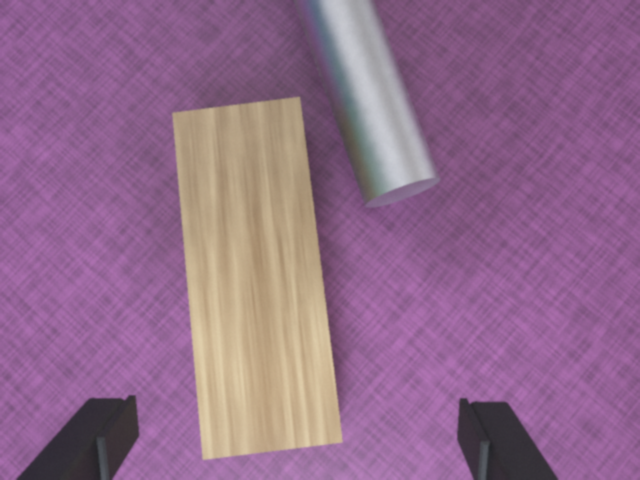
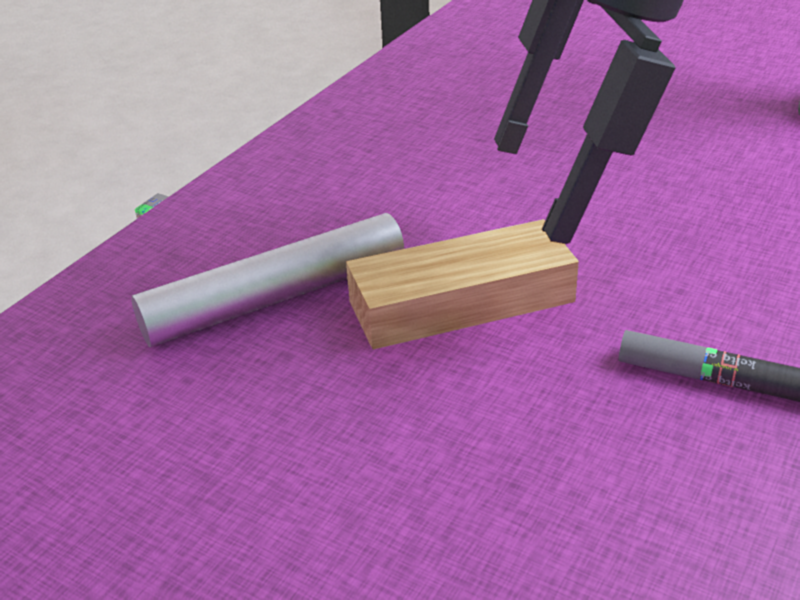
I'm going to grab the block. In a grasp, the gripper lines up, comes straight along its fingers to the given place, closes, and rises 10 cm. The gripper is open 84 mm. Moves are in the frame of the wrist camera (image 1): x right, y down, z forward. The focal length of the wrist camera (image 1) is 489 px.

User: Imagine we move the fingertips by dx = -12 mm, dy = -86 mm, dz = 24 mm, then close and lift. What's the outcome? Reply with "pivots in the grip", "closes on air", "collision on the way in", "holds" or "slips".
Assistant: closes on air
